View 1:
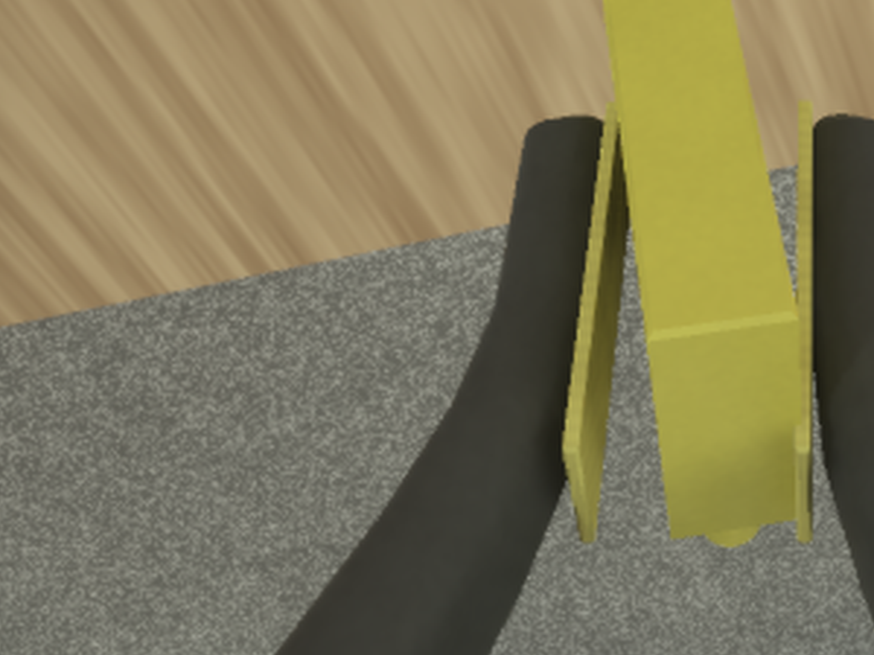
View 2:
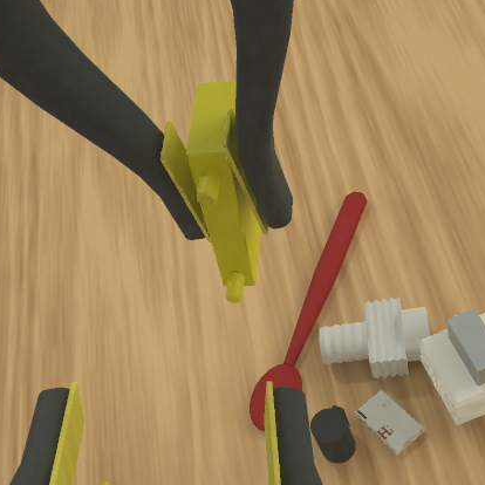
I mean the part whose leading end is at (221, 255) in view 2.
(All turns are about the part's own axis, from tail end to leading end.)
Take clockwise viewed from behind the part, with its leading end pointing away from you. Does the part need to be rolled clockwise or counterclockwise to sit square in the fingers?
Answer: clockwise
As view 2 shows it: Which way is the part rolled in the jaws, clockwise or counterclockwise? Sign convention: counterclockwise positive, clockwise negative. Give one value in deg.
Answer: -10
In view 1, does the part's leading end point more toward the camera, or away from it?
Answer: away
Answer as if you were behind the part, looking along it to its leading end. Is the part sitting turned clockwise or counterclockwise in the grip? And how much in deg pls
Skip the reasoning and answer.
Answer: counterclockwise, 10°
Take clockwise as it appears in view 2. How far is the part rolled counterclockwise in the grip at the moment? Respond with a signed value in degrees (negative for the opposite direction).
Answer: -10
